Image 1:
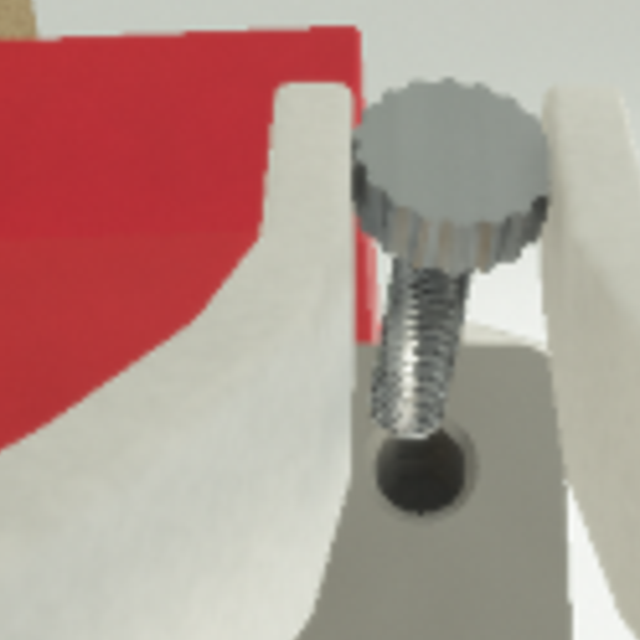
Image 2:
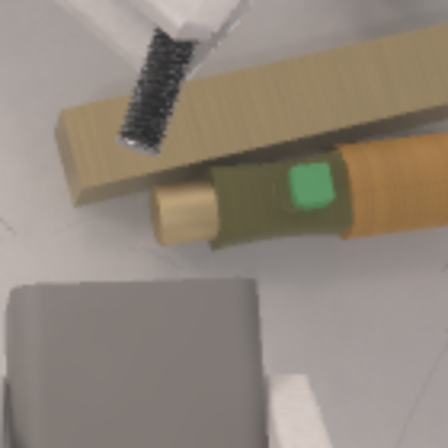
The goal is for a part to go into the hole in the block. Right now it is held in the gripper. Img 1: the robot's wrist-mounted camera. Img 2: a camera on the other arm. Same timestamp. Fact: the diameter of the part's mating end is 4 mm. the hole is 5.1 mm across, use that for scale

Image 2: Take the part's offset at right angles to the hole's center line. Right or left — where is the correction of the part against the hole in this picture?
Right
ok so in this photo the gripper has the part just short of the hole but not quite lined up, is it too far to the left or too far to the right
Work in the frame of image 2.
too far to the left
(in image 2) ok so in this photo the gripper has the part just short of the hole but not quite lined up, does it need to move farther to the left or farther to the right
farther to the right
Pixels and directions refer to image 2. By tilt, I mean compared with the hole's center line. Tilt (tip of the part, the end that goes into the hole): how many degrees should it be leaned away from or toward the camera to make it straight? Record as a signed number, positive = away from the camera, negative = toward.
-5°
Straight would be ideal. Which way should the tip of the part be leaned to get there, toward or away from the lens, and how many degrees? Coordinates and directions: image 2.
Toward the lens, 5°
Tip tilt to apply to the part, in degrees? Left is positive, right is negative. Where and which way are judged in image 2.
-22°
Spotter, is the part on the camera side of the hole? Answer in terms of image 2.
No
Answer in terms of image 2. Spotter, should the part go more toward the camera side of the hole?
Yes
